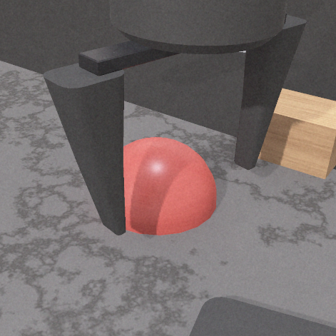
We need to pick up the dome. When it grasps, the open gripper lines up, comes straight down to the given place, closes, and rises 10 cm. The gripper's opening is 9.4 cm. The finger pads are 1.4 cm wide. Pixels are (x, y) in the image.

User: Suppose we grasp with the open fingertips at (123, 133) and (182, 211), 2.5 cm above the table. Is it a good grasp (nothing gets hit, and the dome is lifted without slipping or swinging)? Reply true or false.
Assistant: false
